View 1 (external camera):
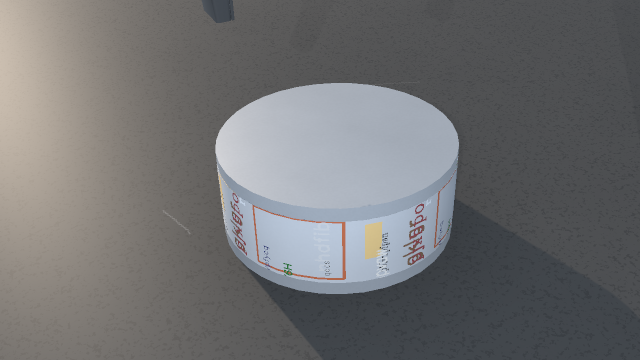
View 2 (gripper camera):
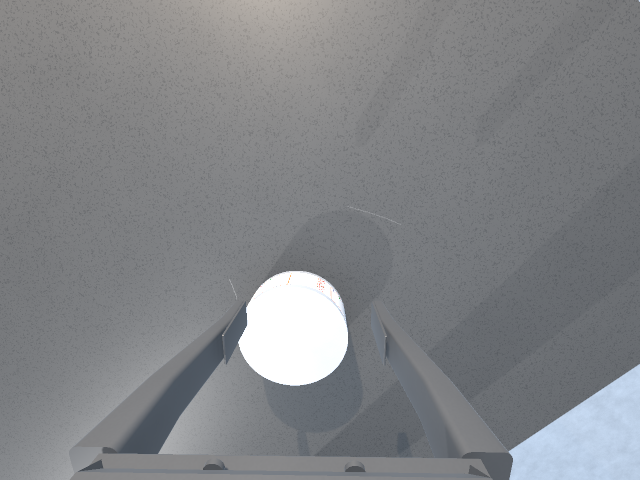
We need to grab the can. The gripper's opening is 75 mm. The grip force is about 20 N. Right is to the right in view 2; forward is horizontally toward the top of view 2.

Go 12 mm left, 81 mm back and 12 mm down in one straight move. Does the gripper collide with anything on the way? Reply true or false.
false
